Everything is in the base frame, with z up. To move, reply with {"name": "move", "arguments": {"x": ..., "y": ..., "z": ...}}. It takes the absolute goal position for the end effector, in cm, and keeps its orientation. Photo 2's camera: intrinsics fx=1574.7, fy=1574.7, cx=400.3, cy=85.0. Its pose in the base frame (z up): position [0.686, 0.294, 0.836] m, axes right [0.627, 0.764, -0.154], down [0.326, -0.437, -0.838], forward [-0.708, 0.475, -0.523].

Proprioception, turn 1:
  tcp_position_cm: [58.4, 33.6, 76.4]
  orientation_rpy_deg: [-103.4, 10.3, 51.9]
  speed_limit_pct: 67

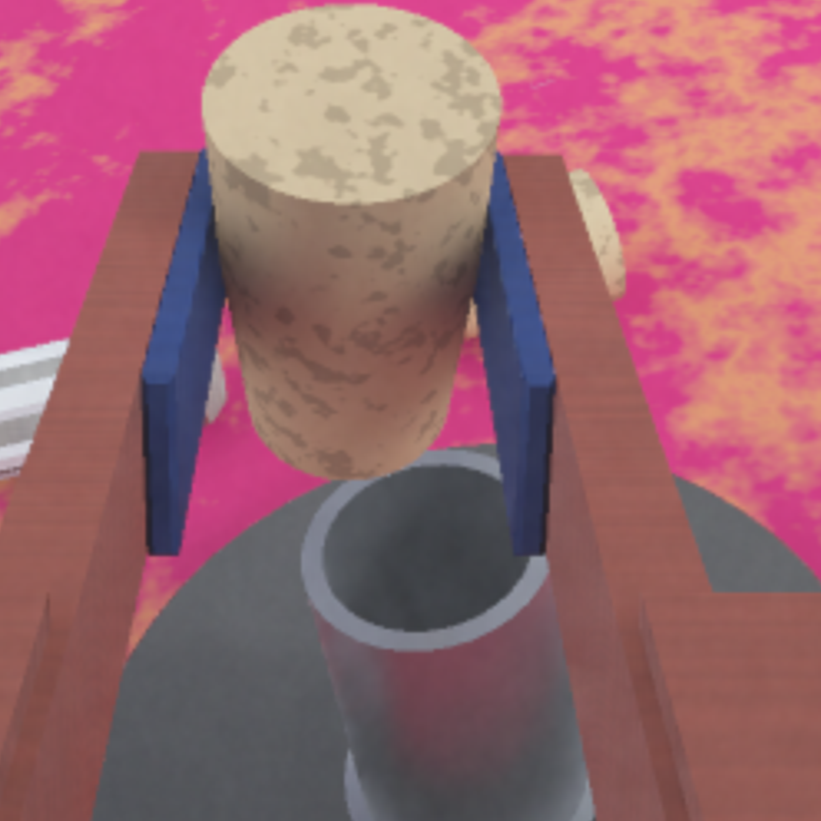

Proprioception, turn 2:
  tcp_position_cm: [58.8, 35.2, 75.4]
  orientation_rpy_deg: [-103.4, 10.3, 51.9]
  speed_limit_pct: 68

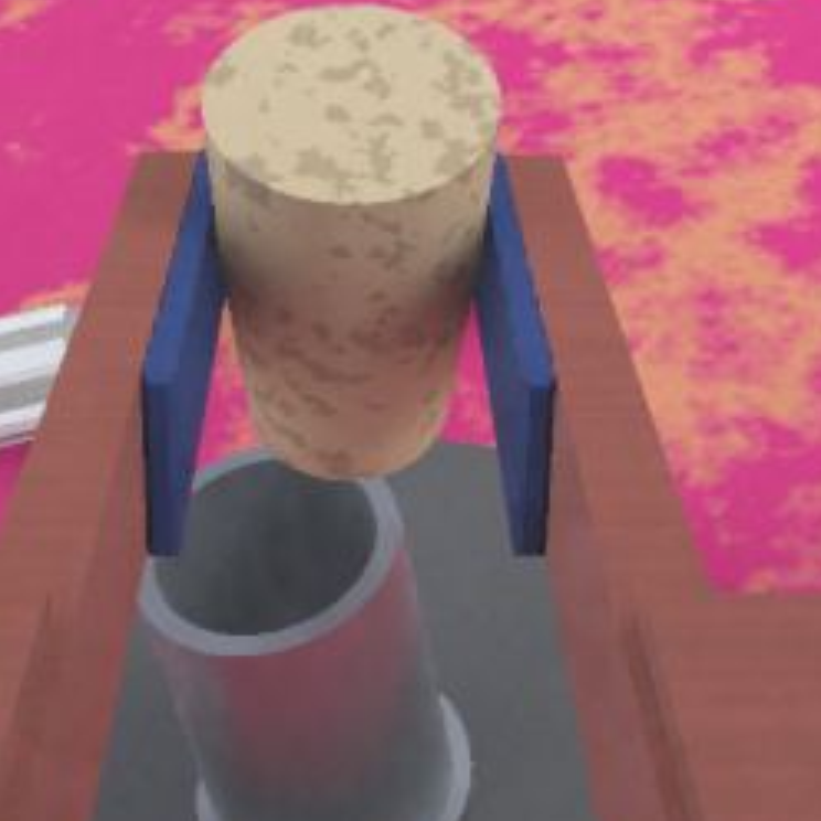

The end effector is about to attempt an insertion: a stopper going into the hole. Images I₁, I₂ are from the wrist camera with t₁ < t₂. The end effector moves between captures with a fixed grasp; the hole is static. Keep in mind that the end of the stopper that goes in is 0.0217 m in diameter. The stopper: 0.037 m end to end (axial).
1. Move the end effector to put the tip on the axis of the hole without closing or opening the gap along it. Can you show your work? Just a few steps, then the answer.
Now at [58.8, 35.2, 75.4]
Move by [-0.7, -0.9, 0.0]
x: 58.8 - 0.7 = 58.1
y: 35.2 - 0.9 = 34.3
z: 75.4 + 0.0 = 75.4
So: {"name": "move", "arguments": {"x": 58.1, "y": 34.3, "z": 75.4}}
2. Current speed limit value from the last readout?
68%
